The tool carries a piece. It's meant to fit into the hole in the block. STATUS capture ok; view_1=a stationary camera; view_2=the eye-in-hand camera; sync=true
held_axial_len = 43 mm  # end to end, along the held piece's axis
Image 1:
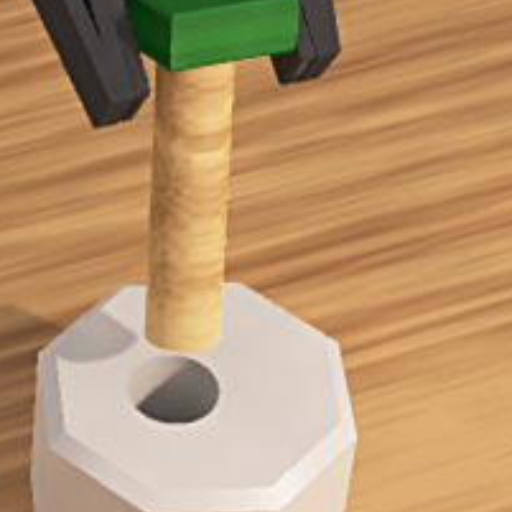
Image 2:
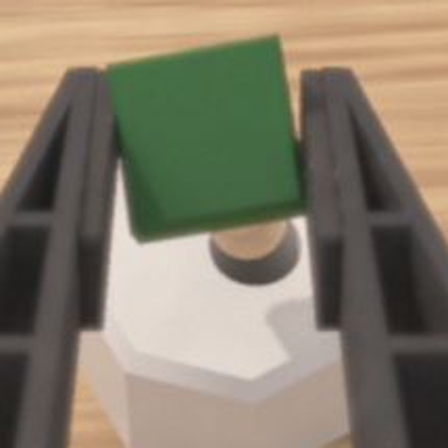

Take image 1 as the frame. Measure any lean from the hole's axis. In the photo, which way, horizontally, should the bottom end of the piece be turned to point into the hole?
Left

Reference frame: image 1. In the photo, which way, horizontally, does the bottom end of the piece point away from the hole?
Right

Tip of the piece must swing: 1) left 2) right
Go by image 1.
1

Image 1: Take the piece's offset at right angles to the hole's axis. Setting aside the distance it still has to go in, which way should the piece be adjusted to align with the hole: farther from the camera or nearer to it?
Nearer

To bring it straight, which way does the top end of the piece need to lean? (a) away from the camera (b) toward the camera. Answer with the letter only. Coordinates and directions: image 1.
b

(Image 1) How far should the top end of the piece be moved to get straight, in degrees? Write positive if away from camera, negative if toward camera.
-22°

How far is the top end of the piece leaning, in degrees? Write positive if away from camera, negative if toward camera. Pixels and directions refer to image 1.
+22°
